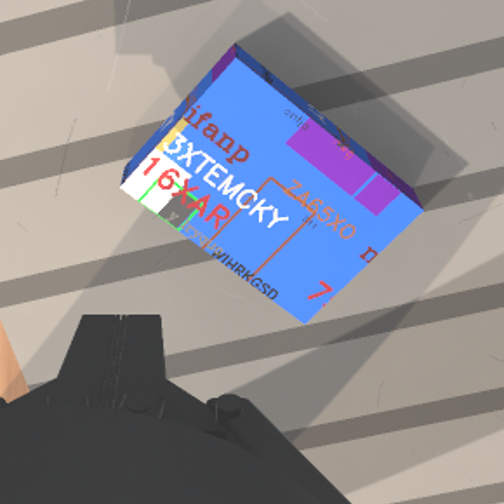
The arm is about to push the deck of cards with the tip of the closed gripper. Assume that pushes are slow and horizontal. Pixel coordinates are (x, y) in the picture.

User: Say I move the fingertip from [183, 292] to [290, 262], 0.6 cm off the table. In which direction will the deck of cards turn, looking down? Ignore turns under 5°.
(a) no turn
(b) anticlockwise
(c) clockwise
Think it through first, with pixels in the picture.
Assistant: In the picture, it goes mostly right.
The center of mass is at [270, 188].
The push's line passes below the center of mass.
Pushing right, below the center of mass, turns it counterclockwise.
Answer: b
